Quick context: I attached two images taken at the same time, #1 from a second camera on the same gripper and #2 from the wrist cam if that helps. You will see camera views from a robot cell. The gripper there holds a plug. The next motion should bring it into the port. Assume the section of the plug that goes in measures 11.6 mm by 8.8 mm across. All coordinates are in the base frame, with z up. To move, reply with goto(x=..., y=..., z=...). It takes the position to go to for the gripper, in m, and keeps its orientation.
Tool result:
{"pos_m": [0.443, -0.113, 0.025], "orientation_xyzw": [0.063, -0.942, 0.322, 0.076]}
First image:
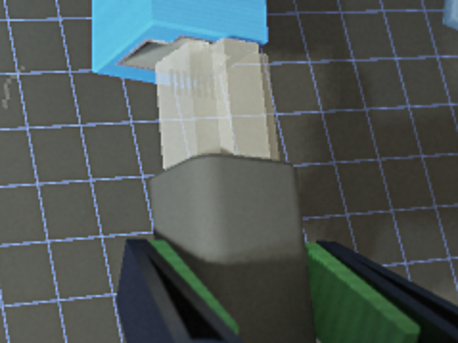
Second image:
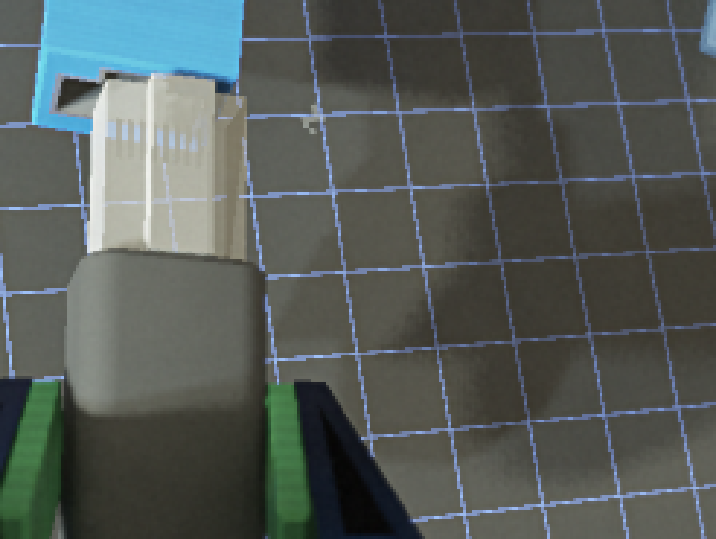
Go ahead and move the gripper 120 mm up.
goto(x=0.443, y=-0.113, z=0.145)
